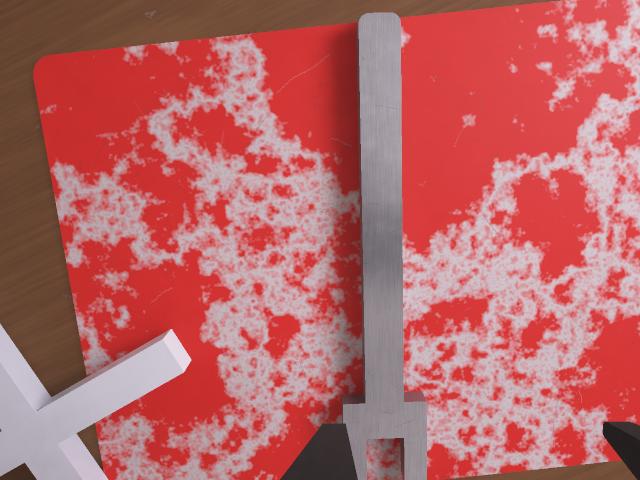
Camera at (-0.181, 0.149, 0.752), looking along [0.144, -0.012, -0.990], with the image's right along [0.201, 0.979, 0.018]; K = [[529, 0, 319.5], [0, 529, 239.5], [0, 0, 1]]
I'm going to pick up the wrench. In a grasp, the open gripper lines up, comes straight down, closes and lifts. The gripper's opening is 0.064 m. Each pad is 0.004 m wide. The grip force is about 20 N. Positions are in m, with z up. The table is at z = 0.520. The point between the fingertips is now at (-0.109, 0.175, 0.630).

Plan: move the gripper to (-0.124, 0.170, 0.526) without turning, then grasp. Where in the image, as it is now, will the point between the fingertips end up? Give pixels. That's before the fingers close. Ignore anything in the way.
(384, 282)

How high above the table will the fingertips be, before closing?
0.006 m

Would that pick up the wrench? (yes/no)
yes
